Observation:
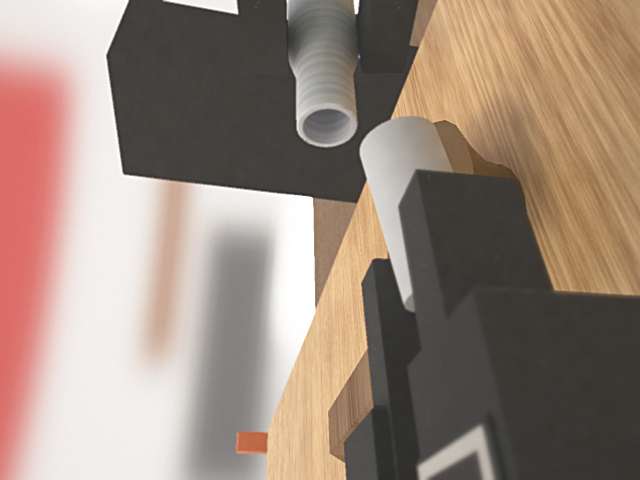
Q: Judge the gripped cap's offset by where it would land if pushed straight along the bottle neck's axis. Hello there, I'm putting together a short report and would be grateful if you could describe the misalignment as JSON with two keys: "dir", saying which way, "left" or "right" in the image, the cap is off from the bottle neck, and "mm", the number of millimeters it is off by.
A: {"dir": "right", "mm": 12.2}
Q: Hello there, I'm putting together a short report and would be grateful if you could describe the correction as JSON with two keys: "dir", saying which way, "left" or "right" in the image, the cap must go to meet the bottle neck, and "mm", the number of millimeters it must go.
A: {"dir": "left", "mm": 12.2}
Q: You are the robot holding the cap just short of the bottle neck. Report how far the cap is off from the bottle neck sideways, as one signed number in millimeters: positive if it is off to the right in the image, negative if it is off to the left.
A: +12.2 mm
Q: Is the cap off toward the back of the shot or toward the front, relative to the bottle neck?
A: Toward the back
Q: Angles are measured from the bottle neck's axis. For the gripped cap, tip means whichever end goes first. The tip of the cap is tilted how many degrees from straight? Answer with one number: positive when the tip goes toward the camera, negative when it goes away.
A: +3°
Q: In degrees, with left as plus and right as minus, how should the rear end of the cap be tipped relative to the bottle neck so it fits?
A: +9°
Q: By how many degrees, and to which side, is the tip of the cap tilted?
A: 9° to the left
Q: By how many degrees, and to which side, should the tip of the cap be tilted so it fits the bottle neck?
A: 9° to the right
